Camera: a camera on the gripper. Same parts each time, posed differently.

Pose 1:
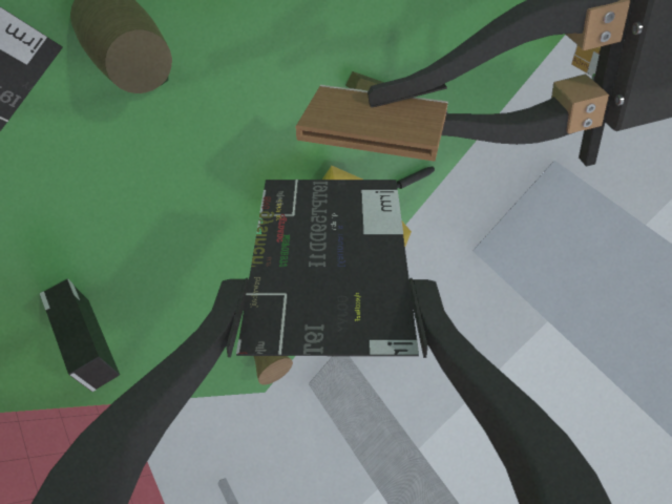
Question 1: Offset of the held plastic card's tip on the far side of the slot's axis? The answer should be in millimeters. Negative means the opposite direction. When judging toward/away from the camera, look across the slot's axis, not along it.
11.2
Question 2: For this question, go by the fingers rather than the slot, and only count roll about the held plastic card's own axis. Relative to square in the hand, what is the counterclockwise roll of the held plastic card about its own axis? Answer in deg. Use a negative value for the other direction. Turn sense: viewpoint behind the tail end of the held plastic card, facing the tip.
0
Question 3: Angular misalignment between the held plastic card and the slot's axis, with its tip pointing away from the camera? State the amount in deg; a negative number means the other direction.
6
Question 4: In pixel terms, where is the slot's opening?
(364, 143)
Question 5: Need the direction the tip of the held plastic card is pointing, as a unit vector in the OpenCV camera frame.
[0.00, -0.70, 0.71]

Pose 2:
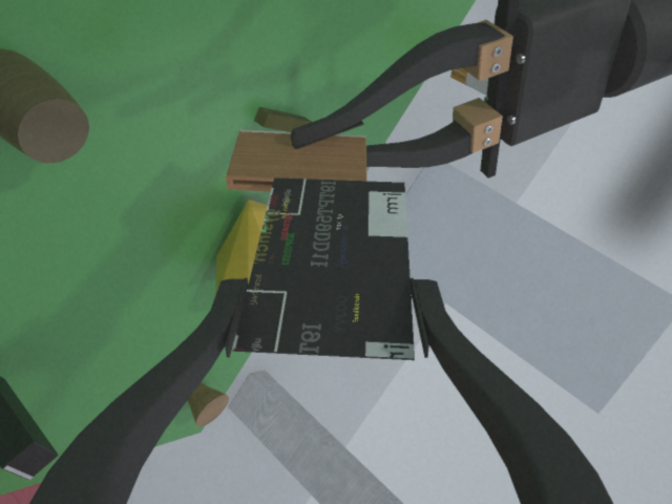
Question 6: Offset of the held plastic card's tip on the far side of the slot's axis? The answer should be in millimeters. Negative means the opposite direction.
-9.3
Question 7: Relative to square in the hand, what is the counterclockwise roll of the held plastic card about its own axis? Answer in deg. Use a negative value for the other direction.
0
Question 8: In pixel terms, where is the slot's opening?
(296, 186)
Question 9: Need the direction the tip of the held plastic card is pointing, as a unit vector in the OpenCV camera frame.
[0.06, -0.70, 0.71]

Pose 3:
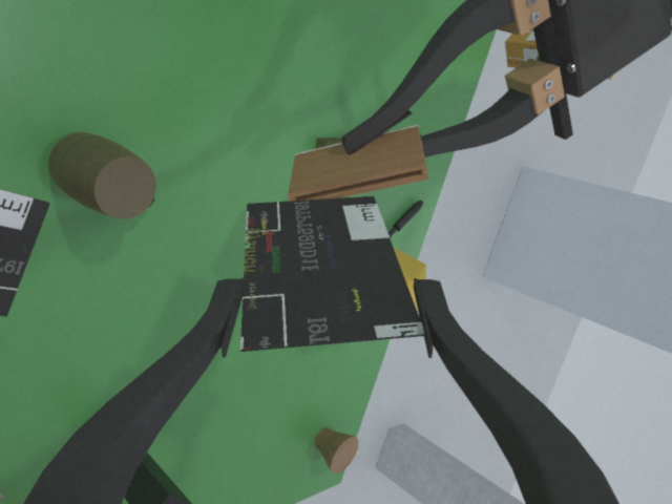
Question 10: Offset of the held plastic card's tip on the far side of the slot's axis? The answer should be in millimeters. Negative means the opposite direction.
4.7
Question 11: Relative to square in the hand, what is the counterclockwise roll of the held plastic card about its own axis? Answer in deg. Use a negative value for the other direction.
0
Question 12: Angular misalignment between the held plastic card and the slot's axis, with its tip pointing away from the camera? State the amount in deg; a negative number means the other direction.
5
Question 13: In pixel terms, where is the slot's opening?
(357, 187)
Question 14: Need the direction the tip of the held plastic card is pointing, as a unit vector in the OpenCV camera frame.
[-0.12, -0.56, 0.82]

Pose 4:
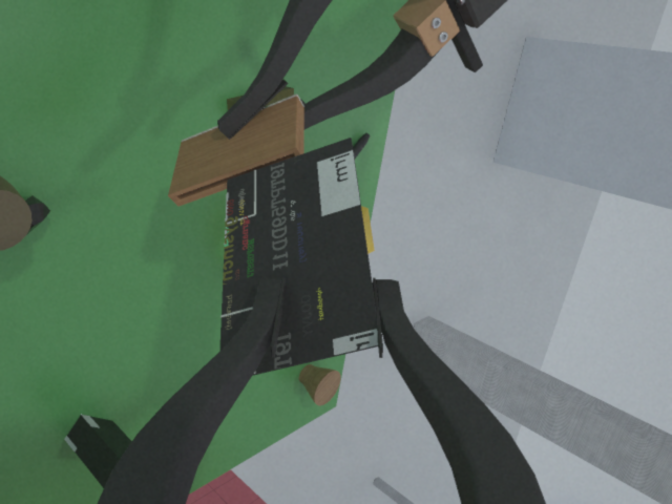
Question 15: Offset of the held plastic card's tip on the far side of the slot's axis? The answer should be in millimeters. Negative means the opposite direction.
-13.9
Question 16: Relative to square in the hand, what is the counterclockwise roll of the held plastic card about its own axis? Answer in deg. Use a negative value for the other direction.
21
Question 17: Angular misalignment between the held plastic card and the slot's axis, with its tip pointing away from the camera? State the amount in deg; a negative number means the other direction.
-5
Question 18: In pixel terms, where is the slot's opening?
(234, 178)
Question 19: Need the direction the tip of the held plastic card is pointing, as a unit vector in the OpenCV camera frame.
[-0.08, -0.83, 0.56]
